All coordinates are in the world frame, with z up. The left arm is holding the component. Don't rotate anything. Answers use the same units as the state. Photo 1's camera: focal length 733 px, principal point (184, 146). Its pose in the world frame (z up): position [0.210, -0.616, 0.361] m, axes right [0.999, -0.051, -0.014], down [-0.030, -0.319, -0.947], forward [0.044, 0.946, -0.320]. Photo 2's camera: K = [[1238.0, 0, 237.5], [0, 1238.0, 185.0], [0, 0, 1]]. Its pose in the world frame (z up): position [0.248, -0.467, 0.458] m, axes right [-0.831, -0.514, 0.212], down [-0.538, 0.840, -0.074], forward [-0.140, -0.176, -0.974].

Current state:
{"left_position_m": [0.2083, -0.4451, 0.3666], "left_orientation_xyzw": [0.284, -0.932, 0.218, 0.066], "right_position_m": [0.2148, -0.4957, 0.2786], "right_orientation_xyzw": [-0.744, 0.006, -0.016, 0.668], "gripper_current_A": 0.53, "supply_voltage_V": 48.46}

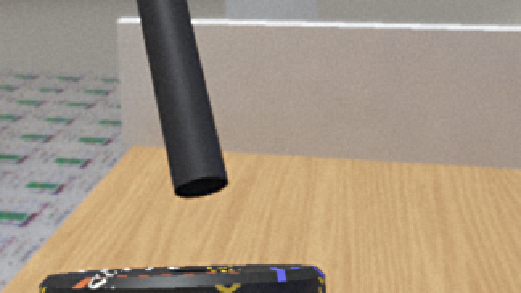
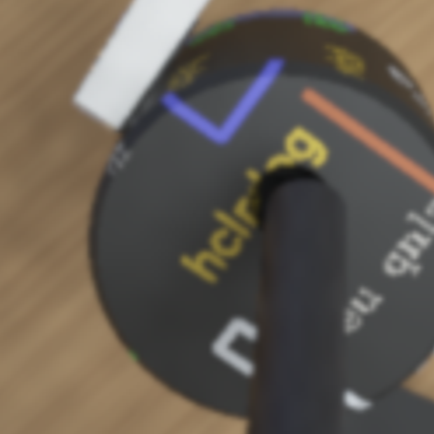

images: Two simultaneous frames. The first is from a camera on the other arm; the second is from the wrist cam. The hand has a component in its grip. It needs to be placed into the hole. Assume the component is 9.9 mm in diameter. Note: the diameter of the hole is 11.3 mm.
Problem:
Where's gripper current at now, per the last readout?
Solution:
0.53 A
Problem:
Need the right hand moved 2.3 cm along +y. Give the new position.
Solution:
[0.2148, -0.4727, 0.2786]
